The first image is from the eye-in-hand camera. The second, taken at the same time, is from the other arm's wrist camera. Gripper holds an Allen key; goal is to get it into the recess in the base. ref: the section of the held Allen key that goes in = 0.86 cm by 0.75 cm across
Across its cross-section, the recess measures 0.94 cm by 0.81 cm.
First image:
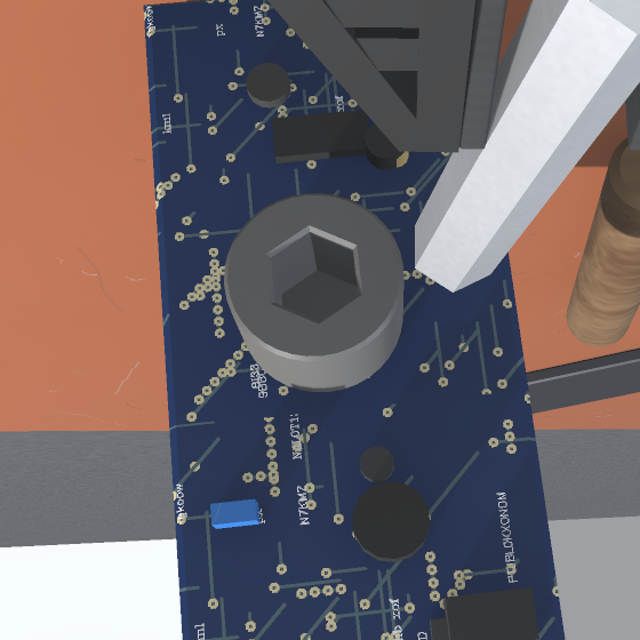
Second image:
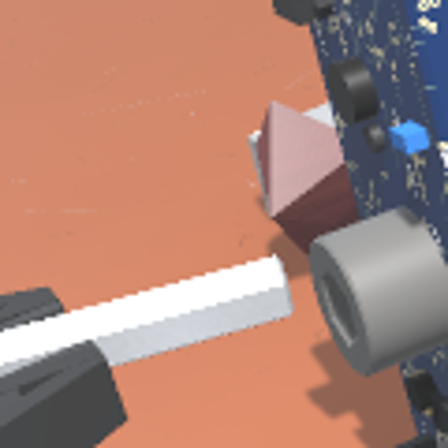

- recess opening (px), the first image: (313,274)
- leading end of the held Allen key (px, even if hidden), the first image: (451,252)
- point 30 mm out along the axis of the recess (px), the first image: (281,109)
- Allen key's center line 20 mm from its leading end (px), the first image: (515,152)
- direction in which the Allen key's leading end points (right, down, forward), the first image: [-0.22, 0.23, 0.95]
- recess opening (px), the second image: (339,308)
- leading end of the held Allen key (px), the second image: (286,285)
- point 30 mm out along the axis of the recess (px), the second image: (91,406)
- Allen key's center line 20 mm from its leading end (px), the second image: (121,331)
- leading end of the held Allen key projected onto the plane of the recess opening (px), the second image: (300,280)
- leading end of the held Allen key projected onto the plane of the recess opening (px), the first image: (450,259)
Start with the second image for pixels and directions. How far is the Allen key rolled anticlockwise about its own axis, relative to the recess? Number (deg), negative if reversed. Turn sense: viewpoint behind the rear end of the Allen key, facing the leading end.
-6.6
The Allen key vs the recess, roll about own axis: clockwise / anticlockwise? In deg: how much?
6.6° clockwise
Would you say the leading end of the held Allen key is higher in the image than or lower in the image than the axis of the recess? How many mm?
5 mm higher
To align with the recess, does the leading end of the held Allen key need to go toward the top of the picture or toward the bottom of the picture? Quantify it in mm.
5 mm down
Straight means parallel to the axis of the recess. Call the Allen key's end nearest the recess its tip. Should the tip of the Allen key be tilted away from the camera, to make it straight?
Yes
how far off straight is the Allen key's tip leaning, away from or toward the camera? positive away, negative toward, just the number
-9.9°
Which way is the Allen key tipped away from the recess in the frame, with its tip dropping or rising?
dropping
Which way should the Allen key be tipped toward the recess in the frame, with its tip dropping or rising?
rising
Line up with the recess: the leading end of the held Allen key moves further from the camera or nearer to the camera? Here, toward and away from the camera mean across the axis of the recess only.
nearer
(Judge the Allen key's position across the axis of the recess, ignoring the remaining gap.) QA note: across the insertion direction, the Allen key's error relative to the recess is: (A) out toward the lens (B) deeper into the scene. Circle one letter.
B
